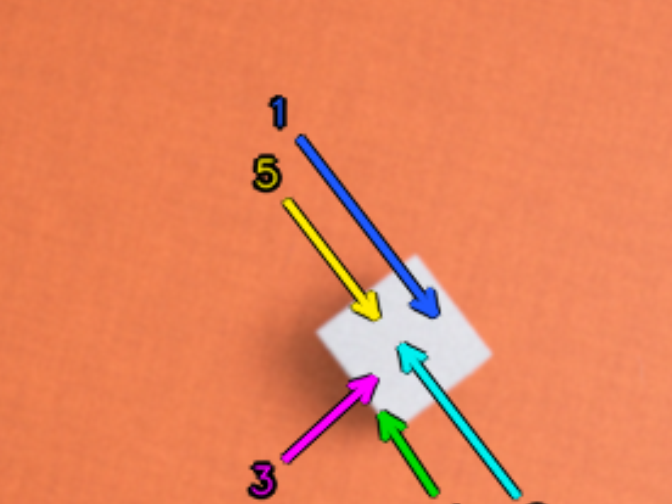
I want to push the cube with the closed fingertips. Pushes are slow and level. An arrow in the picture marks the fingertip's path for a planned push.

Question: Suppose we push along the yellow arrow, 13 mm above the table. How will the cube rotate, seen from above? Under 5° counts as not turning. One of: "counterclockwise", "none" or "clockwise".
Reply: none
